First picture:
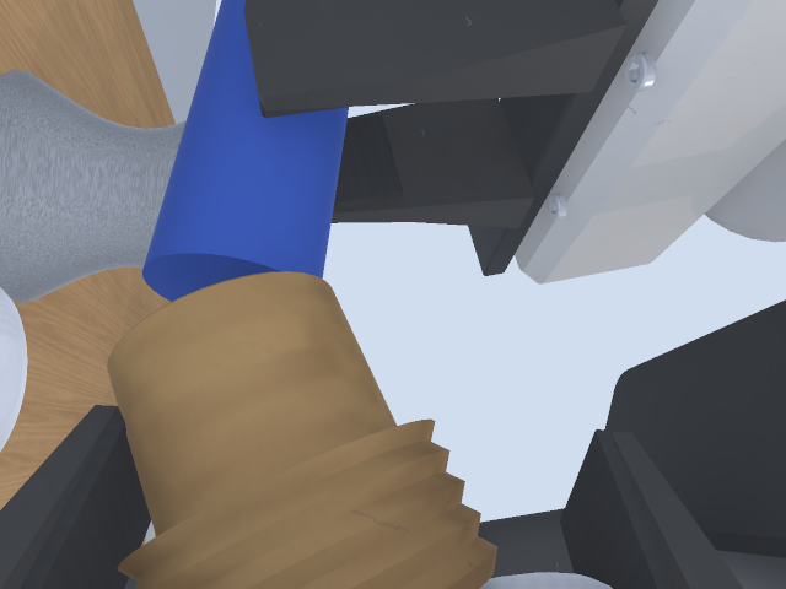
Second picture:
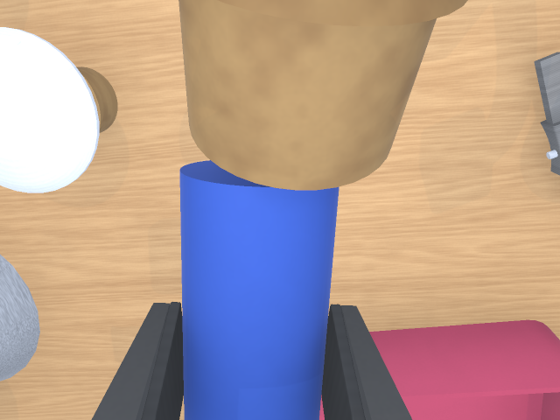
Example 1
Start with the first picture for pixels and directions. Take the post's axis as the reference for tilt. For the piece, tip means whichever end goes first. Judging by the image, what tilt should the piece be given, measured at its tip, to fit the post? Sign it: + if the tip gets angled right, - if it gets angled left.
29.1°
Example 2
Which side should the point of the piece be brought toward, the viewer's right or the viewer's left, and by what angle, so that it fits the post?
The viewer's right, 29.1°
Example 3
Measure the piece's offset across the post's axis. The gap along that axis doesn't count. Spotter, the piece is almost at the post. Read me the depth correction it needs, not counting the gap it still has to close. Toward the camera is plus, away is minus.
-4 mm
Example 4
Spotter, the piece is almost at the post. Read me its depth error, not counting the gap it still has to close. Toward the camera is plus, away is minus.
+4 mm
